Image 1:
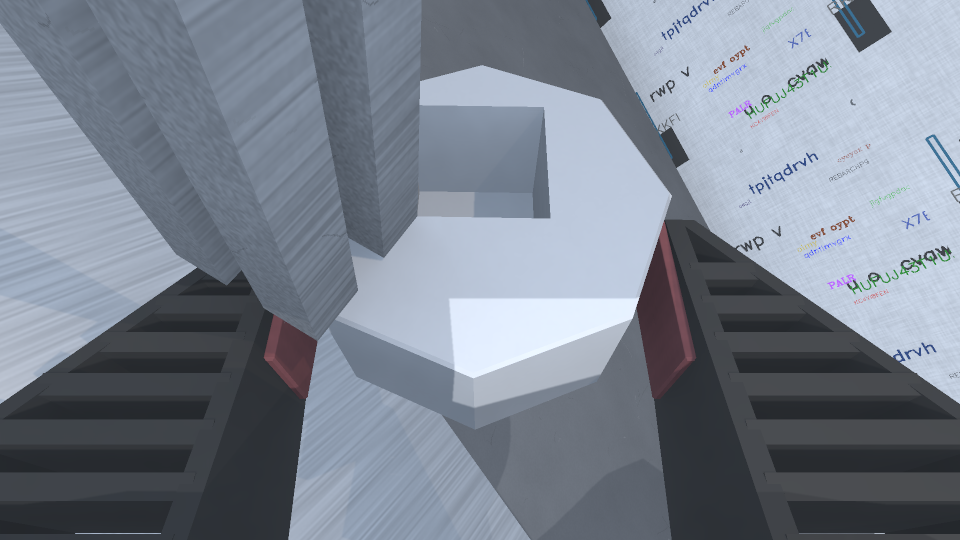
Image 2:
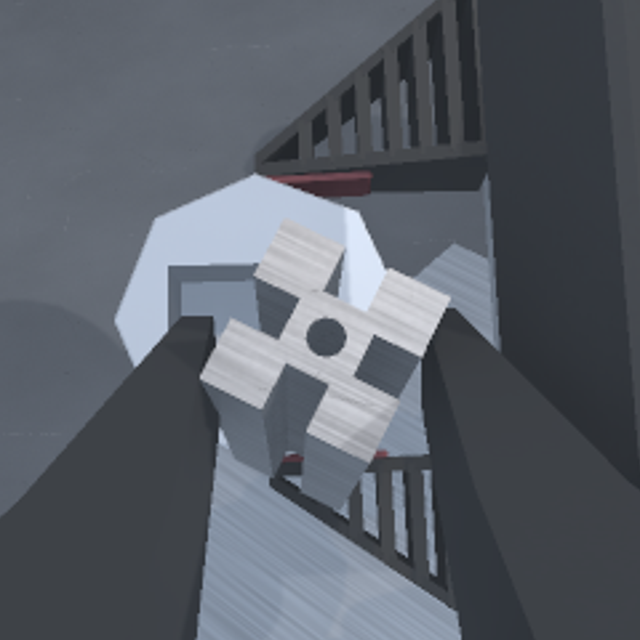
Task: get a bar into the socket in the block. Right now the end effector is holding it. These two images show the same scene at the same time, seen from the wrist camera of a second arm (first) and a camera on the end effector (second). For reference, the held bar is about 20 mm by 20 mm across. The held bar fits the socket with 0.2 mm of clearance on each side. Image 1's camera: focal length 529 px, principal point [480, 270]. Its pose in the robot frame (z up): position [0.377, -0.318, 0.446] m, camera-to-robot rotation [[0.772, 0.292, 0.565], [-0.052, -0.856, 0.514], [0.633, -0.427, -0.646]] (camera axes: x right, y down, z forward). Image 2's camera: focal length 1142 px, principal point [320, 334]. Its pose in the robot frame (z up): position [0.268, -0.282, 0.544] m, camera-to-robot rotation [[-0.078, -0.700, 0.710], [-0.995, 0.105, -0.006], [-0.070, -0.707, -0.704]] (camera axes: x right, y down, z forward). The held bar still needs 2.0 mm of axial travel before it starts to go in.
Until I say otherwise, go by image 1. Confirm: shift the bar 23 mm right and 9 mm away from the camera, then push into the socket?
Not yet. Swing the bar's back end 6° left and 3° away from the camera, pivoting on its leading end. Turn it 28° counterclockwise, as seen from its back end. Then make that move, and guide it straight in.

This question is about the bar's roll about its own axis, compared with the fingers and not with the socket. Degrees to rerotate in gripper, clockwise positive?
-28°

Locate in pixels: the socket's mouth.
[473, 157]

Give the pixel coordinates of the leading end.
[302, 234]

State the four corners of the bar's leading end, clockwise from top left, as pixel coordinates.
[176, 254], [290, 146], [417, 216], [317, 341]

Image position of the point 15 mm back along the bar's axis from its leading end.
[275, 150]

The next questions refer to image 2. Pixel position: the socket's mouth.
[226, 321]

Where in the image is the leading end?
[312, 433]

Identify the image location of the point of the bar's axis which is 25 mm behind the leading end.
[315, 411]

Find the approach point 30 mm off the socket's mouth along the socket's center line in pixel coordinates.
[209, 298]

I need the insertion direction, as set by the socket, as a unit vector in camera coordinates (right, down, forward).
[0.00, 0.10, 0.99]

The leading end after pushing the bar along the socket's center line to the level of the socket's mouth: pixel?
[313, 433]

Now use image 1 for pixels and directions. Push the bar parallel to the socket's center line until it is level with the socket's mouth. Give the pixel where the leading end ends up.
[307, 243]
